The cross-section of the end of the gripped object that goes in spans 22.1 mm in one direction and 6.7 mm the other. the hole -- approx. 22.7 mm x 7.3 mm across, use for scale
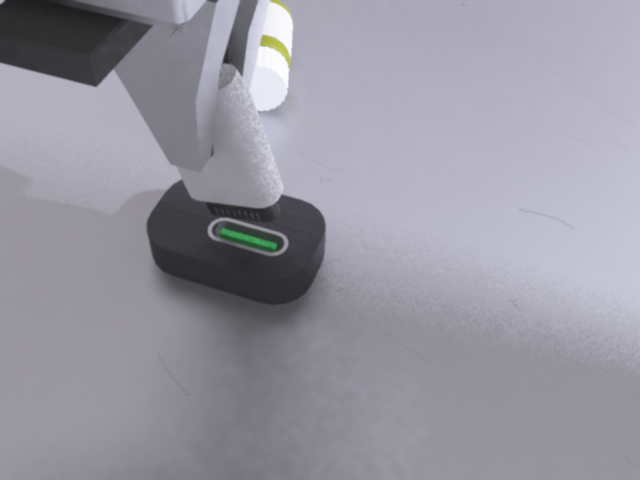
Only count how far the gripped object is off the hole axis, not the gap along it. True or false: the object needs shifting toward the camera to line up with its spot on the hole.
True
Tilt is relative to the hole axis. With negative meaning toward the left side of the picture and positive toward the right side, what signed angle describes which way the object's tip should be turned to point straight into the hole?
-13°
